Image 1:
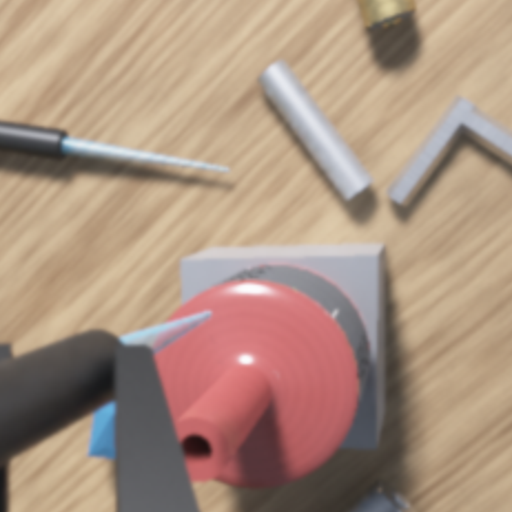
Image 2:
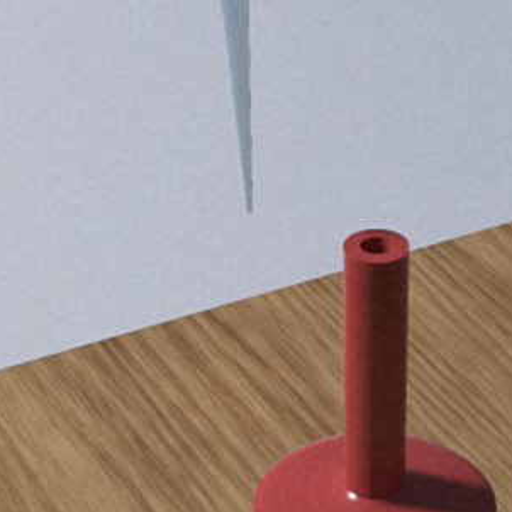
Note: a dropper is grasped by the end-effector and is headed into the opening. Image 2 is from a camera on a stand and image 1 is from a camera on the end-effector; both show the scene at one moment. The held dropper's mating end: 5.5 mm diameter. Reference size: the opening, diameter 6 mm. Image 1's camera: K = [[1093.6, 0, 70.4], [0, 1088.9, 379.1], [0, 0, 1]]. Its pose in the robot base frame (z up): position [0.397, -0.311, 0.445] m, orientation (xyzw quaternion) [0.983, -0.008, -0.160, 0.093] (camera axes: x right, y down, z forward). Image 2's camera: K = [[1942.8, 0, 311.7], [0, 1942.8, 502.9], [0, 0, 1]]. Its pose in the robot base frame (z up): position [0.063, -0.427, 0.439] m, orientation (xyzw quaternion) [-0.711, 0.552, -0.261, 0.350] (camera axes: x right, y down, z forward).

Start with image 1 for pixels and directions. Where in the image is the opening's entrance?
(195, 450)
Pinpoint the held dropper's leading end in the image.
(208, 314)
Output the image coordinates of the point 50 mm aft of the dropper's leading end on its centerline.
(106, 362)
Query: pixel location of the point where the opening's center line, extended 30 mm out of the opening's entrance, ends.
(154, 498)
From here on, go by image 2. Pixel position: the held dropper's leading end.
(249, 211)
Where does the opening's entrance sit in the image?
(376, 245)
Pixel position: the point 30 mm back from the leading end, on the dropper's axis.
(239, 64)
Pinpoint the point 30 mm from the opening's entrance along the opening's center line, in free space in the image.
(377, 91)
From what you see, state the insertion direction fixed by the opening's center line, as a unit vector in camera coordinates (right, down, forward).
[0.01, 0.79, 0.62]
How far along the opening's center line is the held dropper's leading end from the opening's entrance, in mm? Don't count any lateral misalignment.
1.9 mm
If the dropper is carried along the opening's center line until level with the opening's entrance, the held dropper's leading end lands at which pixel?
(250, 220)
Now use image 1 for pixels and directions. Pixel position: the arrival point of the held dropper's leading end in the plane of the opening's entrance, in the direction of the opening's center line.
(211, 313)
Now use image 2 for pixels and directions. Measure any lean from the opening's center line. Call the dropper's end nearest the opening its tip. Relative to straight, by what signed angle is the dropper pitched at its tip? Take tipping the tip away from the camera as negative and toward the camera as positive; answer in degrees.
-3.9°
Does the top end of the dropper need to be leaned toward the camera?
No
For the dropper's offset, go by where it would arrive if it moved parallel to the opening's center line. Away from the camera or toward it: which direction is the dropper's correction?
Toward the camera.
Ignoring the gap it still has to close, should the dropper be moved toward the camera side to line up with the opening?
Yes
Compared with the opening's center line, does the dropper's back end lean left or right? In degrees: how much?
left, 1.3°
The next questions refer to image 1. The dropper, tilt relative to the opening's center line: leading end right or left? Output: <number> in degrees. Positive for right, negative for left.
+4.1
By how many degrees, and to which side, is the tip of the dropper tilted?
4.1° to the right
